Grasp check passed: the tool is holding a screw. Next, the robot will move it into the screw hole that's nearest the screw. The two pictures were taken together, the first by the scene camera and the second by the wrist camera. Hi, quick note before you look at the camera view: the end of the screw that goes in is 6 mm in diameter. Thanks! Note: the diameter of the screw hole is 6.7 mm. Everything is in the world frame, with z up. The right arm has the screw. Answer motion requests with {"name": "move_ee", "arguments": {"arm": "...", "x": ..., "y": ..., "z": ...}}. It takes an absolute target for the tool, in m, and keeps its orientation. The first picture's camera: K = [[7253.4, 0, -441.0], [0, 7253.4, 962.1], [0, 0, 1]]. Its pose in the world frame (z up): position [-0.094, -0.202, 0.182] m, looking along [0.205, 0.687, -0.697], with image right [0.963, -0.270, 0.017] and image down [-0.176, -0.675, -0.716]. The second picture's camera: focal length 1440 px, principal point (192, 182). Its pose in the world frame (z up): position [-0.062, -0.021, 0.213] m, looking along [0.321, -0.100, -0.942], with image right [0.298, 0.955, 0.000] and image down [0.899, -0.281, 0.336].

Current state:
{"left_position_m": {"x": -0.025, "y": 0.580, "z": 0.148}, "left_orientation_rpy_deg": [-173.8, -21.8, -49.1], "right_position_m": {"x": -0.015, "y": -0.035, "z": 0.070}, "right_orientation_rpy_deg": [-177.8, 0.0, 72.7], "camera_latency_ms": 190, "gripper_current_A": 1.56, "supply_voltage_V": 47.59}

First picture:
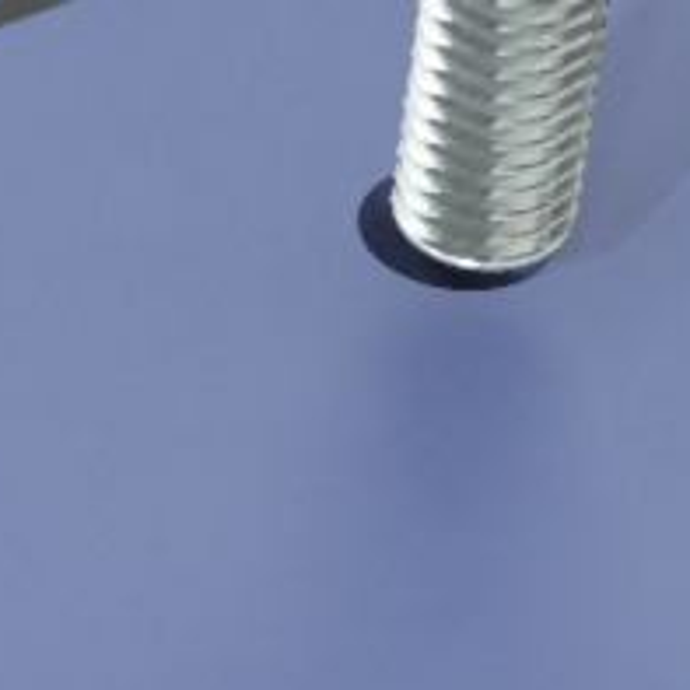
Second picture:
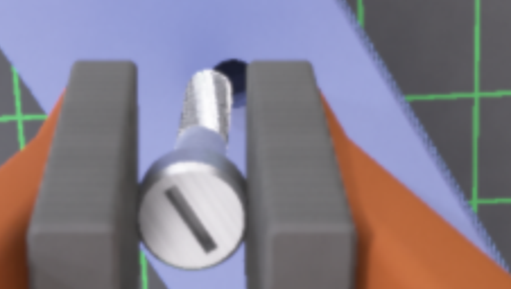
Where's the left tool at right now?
{"x": -0.025, "y": 0.580, "z": 0.148}
